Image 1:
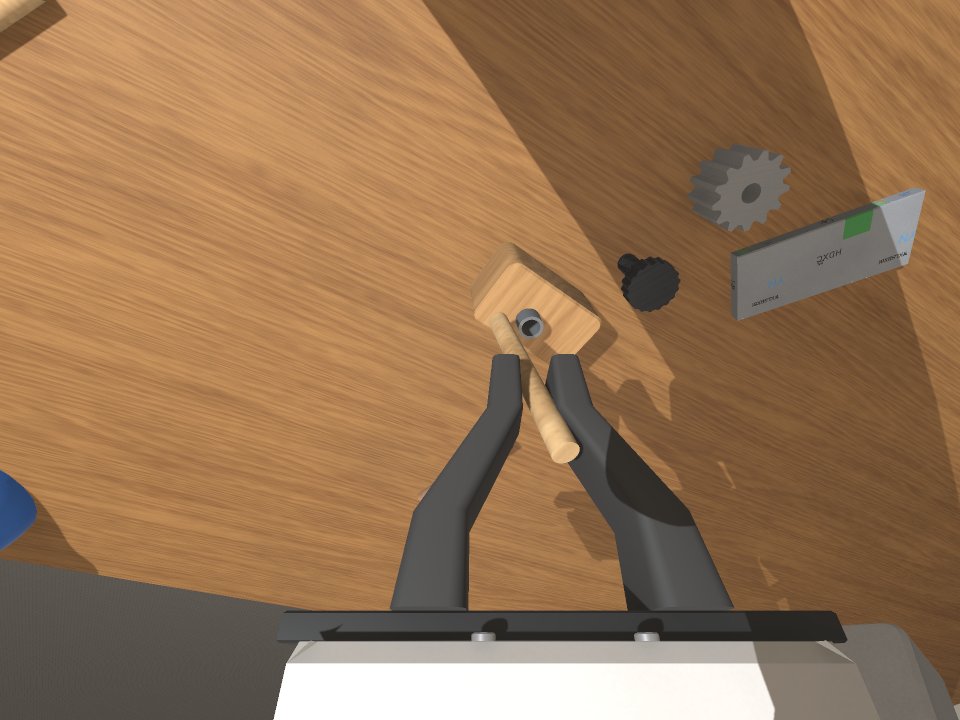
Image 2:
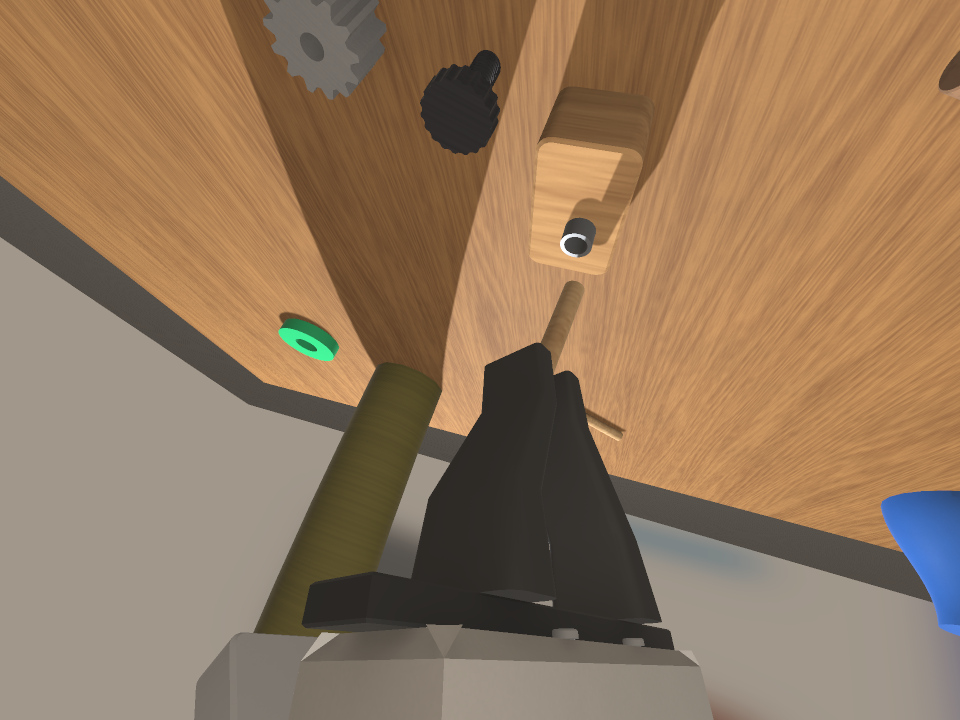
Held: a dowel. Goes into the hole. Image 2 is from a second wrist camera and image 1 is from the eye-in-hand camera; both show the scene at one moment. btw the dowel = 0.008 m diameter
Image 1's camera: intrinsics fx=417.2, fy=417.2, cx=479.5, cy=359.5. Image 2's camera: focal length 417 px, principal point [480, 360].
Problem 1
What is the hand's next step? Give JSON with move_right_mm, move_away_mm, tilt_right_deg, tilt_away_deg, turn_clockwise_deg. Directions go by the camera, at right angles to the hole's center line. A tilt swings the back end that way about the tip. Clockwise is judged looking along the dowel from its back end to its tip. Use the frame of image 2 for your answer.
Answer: {"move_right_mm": -3.9, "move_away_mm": -16.7, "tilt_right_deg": 4, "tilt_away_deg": 5, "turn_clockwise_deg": 0}
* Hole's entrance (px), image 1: [530, 328]
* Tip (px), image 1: [498, 320]
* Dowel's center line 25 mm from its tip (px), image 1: [513, 351]
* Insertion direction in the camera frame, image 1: [-0.08, -0.55, 0.83]
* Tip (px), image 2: [574, 288]
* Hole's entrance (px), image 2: [575, 245]
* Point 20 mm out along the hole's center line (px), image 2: [563, 287]
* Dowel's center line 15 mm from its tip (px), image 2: [563, 315]
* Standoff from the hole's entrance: 5 mm
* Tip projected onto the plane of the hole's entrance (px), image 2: [577, 278]
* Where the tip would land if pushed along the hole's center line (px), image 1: [496, 314]
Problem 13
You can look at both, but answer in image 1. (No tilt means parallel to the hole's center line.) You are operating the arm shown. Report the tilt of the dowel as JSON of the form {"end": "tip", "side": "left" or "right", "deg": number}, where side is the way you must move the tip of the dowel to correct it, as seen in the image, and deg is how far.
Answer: {"end": "tip", "side": "right", "deg": 6.6}
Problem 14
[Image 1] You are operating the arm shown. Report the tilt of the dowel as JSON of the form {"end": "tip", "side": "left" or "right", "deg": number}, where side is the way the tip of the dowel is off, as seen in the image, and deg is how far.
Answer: {"end": "tip", "side": "left", "deg": 6.6}
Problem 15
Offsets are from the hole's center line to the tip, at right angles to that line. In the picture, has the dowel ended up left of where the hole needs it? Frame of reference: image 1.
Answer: Yes
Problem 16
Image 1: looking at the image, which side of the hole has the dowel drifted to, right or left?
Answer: left
